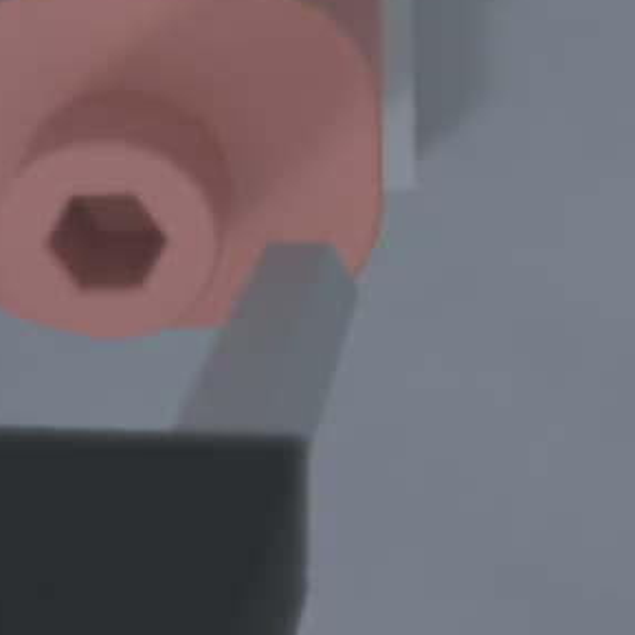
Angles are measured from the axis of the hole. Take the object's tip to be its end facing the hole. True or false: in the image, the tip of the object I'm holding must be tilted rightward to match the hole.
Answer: False
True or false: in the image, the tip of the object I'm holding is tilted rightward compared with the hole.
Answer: True
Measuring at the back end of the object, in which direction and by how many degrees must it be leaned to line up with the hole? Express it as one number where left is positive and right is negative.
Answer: -7.0°
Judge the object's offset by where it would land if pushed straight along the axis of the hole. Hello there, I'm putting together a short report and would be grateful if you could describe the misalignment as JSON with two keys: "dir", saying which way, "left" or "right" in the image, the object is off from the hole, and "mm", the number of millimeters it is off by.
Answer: {"dir": "right", "mm": 15.4}
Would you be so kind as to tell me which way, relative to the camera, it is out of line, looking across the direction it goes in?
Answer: Toward the camera
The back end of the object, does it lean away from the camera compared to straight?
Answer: No
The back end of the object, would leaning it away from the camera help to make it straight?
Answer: Yes
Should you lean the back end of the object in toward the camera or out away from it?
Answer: away
